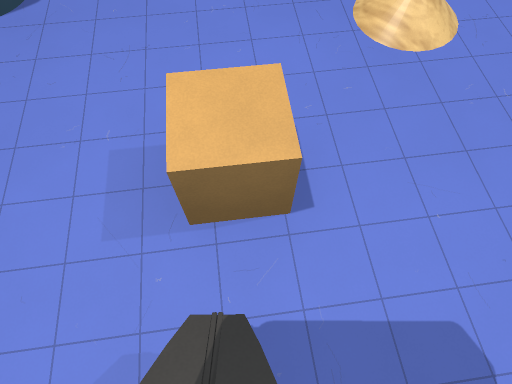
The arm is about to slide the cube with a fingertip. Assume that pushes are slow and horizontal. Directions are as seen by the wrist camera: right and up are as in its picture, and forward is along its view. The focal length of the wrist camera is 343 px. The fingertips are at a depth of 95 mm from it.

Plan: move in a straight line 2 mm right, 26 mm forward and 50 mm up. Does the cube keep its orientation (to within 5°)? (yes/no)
yes
